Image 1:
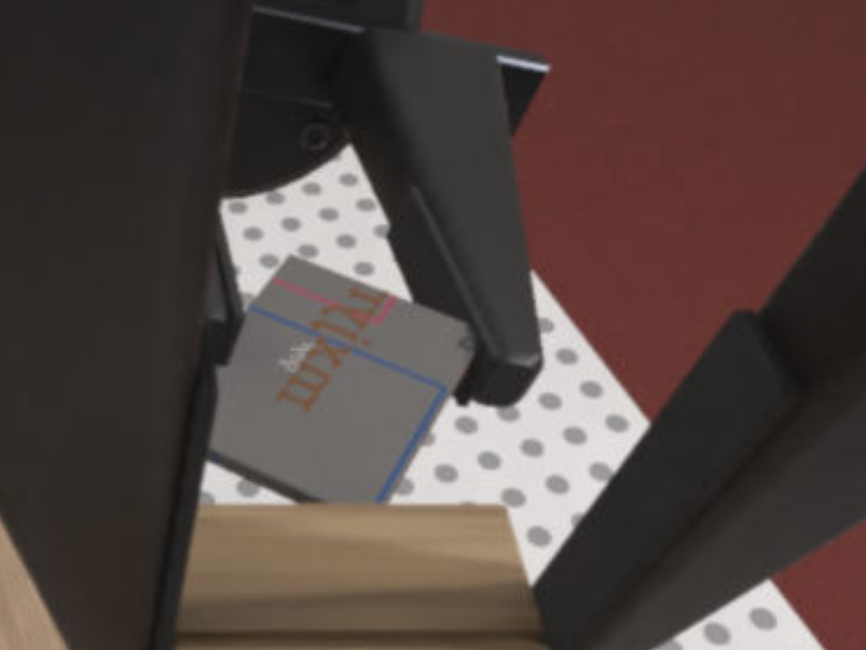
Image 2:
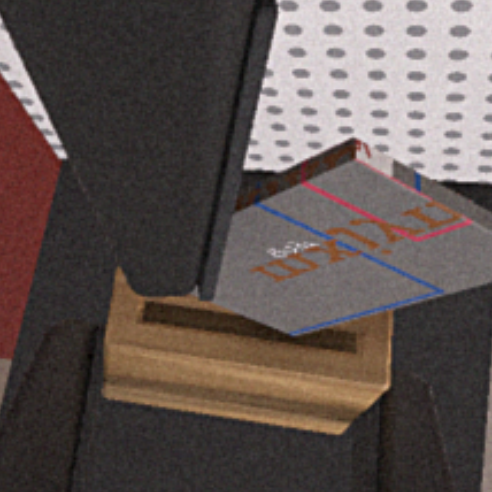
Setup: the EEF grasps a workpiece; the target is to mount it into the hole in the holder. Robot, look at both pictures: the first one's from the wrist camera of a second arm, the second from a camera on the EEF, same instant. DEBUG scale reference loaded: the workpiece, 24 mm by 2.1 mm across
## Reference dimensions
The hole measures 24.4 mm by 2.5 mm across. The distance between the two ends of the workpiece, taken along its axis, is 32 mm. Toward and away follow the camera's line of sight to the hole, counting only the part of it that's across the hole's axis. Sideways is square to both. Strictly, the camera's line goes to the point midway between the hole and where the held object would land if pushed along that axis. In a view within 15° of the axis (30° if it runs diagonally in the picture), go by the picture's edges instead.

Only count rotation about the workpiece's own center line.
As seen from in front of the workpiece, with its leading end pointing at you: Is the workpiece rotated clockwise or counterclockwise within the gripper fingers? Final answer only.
counterclockwise
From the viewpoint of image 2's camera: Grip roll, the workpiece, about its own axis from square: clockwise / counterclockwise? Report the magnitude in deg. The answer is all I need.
12° clockwise
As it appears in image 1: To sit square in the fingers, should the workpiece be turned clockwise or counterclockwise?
clockwise
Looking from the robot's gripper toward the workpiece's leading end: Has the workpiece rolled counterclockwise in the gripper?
no
